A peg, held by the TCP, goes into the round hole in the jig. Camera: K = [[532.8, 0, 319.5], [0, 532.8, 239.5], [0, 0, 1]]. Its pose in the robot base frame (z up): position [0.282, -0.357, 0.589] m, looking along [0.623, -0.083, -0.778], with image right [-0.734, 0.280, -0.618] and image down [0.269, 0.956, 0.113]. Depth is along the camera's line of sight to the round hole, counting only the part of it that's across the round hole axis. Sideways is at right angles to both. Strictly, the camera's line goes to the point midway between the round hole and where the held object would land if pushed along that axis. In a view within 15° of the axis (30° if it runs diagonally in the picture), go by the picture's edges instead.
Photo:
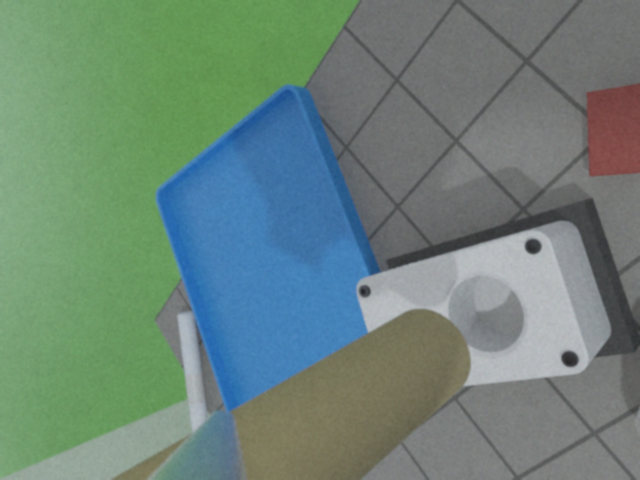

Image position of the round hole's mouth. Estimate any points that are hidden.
[482, 315]
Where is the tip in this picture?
[430, 350]
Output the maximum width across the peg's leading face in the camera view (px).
81
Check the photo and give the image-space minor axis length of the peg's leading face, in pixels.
62
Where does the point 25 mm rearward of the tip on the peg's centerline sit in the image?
[386, 382]
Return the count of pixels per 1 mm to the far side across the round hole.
2.5
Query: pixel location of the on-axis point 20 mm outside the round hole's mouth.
[459, 328]
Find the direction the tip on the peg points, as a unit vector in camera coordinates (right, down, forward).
[0.64, -0.20, 0.74]
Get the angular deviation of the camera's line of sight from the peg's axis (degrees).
37
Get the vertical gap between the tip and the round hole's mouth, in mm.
42.3
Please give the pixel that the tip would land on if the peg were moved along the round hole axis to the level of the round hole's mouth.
[483, 318]
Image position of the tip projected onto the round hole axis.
[429, 346]
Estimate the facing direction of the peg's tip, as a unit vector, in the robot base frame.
[-0.06, -0.07, -1.00]
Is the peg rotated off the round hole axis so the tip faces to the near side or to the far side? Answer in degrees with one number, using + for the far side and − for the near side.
-4
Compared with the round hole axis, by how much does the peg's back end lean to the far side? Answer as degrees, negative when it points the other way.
4
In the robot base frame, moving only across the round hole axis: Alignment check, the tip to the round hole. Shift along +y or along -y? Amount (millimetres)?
1.2 mm -y
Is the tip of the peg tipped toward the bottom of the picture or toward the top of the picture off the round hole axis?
Up
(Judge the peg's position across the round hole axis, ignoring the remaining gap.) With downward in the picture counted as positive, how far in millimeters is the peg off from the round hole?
+1.2 mm
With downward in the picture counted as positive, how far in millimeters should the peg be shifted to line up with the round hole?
-1.2 mm
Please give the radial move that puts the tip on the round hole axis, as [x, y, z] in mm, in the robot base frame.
[0.0, -1.2, 0.0]
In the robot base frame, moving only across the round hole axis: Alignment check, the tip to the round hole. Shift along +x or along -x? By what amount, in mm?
0.0 mm
